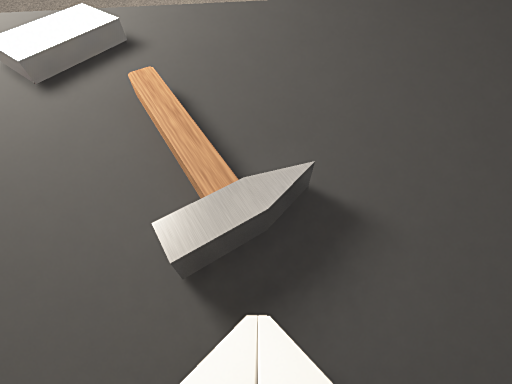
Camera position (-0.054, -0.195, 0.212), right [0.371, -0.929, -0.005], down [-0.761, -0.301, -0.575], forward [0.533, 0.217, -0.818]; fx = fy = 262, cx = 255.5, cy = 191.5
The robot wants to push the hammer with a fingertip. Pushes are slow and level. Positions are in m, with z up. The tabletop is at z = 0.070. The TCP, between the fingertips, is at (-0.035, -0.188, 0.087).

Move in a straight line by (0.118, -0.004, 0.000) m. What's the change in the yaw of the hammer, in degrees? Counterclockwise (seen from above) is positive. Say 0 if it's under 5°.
0

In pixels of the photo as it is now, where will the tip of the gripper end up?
(328, 142)

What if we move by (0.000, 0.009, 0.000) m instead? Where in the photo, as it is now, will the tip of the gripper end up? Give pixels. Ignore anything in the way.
(239, 311)

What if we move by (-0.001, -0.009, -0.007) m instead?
(276, 332)

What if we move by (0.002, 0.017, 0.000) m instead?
(225, 299)

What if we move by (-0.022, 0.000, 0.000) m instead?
(236, 378)
